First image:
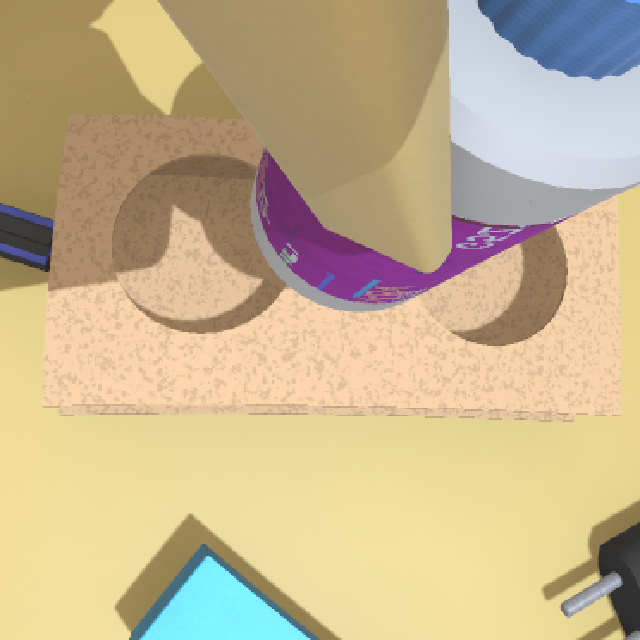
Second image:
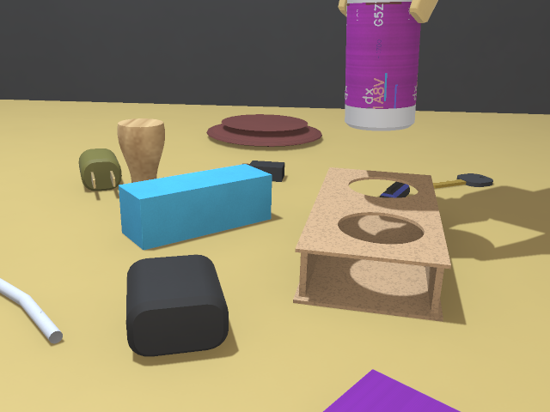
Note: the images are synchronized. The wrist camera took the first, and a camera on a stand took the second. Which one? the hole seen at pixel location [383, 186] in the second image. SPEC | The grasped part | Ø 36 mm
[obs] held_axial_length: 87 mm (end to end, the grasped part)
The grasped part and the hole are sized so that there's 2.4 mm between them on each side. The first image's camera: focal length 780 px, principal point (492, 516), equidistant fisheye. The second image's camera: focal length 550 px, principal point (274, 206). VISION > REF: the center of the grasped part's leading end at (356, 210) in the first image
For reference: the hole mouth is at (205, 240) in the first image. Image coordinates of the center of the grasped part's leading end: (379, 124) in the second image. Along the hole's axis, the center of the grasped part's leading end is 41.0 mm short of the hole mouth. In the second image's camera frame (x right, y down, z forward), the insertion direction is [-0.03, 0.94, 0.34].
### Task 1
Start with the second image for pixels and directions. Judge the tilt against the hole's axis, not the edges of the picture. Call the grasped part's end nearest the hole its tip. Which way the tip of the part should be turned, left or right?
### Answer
It should be turned to the left.

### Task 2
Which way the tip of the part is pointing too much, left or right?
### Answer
It points too much to the right.

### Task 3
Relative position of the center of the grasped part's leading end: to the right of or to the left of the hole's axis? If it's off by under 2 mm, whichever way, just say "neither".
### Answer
Left

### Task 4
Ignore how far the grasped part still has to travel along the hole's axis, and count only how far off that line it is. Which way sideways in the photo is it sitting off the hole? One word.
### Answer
left

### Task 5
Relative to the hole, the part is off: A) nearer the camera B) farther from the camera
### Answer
A

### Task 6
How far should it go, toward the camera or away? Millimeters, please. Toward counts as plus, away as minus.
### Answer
-23.9 mm
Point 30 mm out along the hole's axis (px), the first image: (212, 193)
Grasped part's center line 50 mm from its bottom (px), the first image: (460, 93)
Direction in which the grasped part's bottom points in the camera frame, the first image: [-0.39, -0.10, 0.92]
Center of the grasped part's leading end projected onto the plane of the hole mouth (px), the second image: (372, 198)
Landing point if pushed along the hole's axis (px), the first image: (313, 269)

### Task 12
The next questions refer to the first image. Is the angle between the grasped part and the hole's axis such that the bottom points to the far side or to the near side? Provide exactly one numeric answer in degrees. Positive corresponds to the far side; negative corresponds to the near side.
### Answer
+3

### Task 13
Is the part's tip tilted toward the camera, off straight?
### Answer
No.
